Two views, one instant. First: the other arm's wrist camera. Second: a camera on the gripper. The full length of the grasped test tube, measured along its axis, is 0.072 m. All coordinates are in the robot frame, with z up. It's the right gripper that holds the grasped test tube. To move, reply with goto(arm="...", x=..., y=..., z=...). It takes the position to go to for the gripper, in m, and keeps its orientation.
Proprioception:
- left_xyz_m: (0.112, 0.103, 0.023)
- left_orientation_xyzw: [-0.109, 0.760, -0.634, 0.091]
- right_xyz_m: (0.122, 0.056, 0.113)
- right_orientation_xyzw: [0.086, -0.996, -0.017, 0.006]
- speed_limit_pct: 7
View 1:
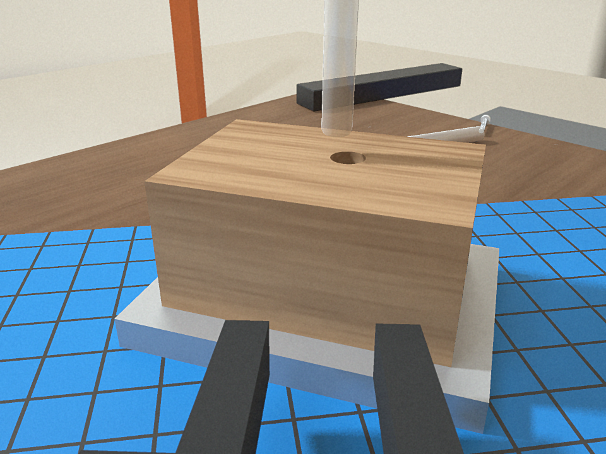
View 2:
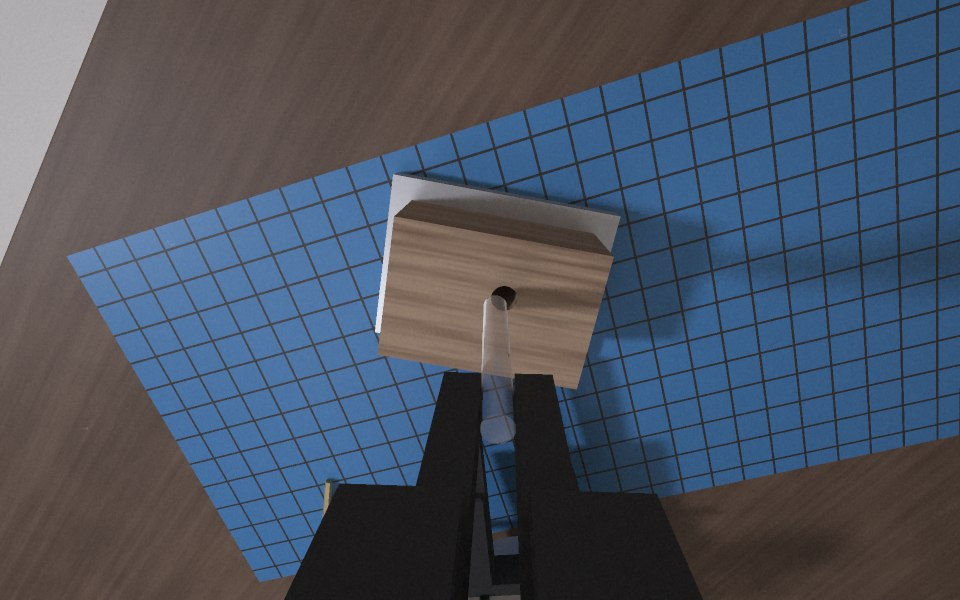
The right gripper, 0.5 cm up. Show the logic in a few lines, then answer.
Now at (0.122, 0.056, 0.113)
Move by (0.000, 0.000, 0.005)
x: 0.122 + 0.000 = 0.122
y: 0.056 + 0.000 = 0.056
z: 0.113 + 0.005 = 0.118
Answer: goto(arm="right", x=0.122, y=0.056, z=0.118)
